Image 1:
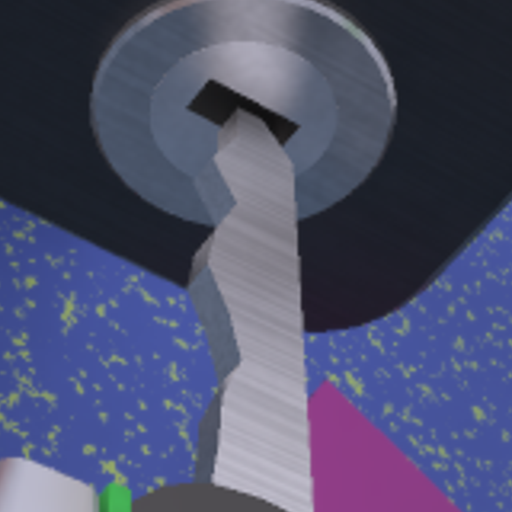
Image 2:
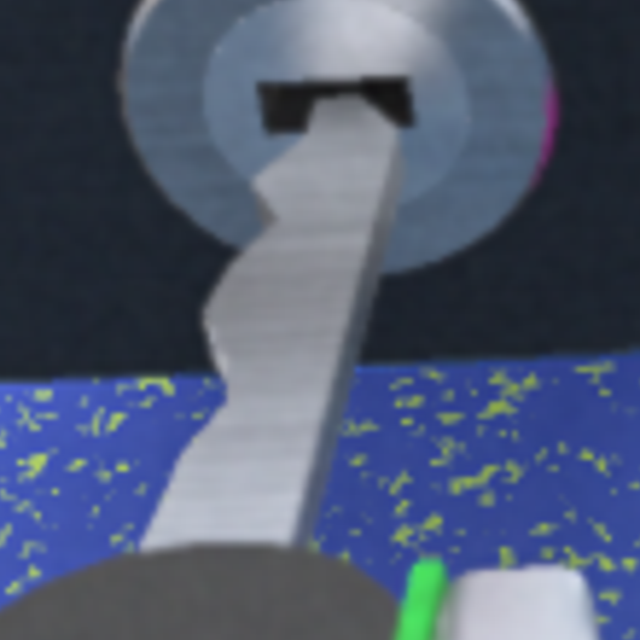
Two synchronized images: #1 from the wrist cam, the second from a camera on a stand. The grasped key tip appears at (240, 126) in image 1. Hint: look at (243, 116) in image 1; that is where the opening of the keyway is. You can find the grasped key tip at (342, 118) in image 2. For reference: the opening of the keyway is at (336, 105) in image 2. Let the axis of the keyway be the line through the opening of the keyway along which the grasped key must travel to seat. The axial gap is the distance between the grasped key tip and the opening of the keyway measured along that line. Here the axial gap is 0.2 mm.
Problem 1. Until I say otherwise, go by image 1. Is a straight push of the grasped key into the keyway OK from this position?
No. Shift the grasped key 1 mm nearer to the camera. Then push it straight in.
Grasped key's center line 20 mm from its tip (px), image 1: (245, 349)
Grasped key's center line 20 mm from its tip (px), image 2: (265, 388)
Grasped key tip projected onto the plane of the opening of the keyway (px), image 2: (342, 116)
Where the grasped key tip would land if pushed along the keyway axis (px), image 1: (240, 124)
